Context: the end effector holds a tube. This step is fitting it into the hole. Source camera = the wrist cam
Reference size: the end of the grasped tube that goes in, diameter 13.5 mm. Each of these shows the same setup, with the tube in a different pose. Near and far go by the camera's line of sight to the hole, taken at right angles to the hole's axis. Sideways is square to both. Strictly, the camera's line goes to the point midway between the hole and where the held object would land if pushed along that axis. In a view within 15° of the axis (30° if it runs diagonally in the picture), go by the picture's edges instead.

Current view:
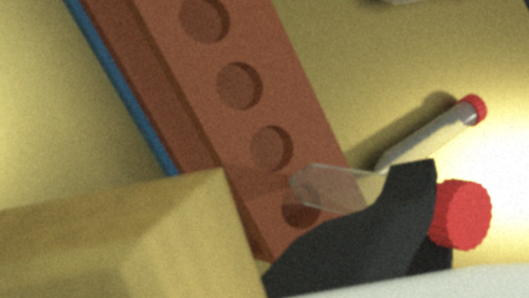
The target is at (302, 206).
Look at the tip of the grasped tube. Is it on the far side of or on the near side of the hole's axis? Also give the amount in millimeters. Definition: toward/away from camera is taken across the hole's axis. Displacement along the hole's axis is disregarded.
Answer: Near side, 4.2 mm
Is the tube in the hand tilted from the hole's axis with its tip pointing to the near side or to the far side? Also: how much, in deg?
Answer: Near side, 3°
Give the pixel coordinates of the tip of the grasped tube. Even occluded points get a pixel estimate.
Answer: (293, 180)
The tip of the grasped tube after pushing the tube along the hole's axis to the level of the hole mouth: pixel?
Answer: (292, 180)

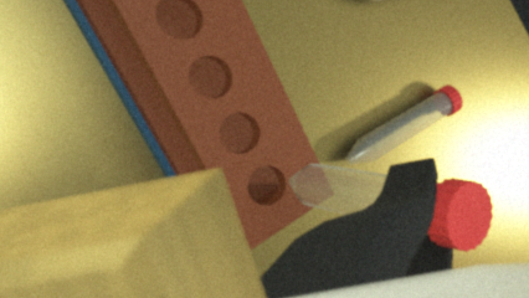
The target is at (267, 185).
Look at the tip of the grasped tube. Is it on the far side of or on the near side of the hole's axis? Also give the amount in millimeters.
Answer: Near side, 5.2 mm
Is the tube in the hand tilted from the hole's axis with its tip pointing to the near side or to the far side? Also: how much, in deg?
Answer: Near side, 5°
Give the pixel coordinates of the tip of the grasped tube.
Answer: (293, 180)
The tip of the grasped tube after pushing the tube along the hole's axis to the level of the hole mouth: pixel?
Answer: (255, 176)

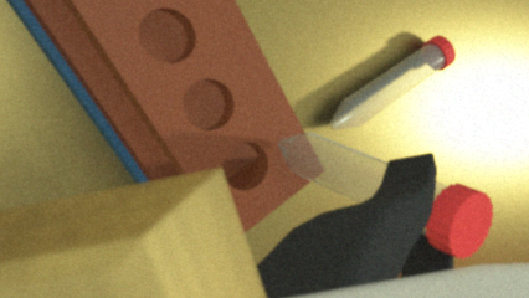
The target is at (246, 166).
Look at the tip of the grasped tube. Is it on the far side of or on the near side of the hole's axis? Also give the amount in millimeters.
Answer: Far side, 9.7 mm
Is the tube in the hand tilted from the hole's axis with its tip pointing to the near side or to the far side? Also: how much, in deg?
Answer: Near side, 6°
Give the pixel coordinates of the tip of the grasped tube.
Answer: (282, 143)
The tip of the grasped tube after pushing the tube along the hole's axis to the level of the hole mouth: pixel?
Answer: (278, 143)

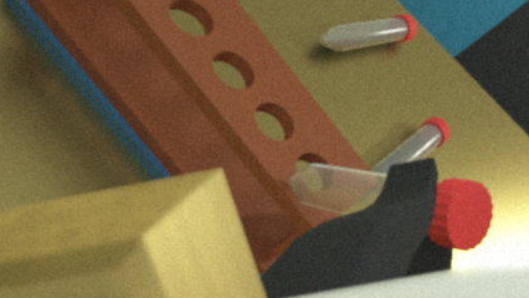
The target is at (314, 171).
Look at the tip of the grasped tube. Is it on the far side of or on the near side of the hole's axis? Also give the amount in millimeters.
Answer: Near side, 11.6 mm
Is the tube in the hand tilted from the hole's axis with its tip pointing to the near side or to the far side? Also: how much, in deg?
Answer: Far side, 20°
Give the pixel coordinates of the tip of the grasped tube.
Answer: (293, 180)
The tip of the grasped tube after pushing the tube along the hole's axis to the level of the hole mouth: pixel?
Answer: (290, 182)

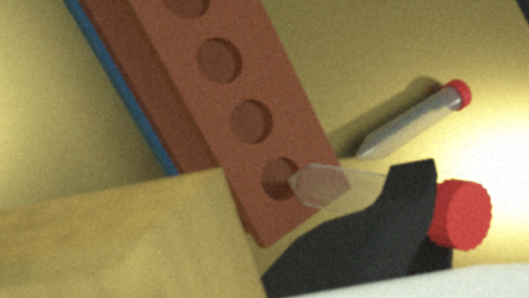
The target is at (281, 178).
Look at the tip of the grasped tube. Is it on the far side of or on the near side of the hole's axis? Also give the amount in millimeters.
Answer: Near side, 1.7 mm
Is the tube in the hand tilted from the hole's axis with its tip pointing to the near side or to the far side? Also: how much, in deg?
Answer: Near side, 3°
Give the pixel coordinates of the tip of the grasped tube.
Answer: (293, 180)
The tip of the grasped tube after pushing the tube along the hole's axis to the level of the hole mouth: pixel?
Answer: (277, 180)

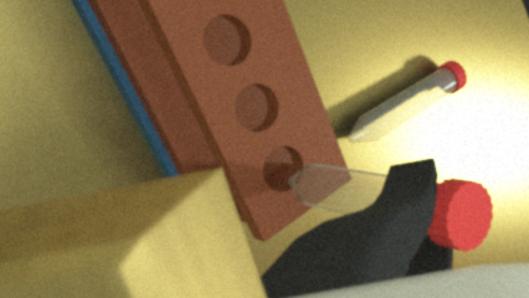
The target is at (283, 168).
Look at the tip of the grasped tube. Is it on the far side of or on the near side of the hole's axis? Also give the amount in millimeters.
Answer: Far side, 4.0 mm
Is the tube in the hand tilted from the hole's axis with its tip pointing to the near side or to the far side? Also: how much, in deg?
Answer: Far side, 3°
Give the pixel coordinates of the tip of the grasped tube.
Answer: (293, 180)
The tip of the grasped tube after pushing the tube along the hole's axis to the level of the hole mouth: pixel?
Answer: (292, 180)

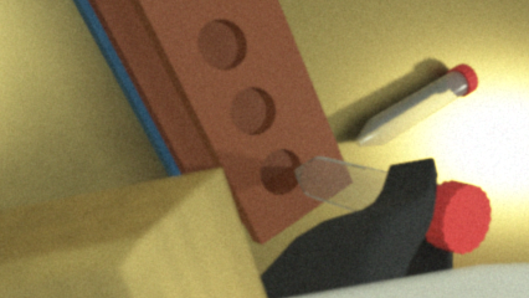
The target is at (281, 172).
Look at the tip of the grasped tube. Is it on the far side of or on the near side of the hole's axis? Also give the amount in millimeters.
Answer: Far side, 5.5 mm
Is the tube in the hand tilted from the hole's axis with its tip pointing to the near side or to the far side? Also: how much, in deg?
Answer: Far side, 1°
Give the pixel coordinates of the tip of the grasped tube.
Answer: (299, 172)
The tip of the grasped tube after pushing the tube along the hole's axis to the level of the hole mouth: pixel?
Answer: (296, 171)

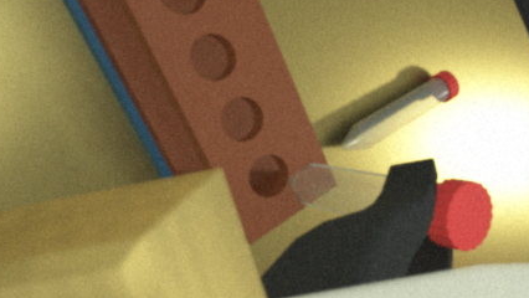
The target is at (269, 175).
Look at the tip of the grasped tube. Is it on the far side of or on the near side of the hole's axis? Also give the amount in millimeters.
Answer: 0.0 mm
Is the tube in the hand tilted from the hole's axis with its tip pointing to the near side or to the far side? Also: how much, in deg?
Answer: 0°
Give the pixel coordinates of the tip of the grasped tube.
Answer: (293, 180)
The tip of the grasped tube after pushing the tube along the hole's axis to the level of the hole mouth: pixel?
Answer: (269, 175)
